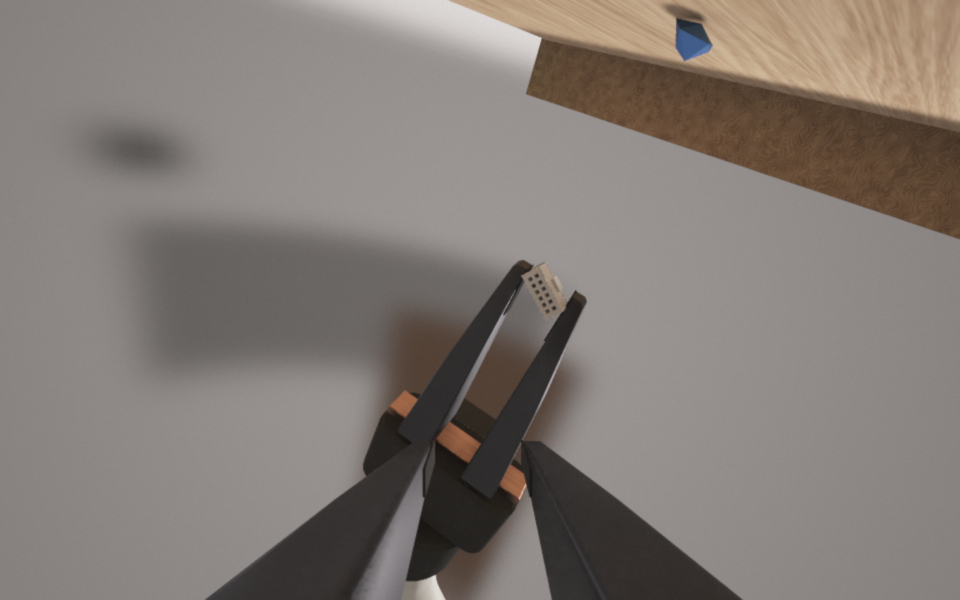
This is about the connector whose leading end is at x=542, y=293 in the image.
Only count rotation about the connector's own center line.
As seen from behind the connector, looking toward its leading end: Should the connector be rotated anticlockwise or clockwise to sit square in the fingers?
clockwise
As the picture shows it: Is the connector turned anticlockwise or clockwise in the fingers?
clockwise
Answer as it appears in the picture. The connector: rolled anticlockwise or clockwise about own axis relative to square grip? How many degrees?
clockwise, 31.3°
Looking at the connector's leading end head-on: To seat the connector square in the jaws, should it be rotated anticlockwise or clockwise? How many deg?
anticlockwise, 31.3°
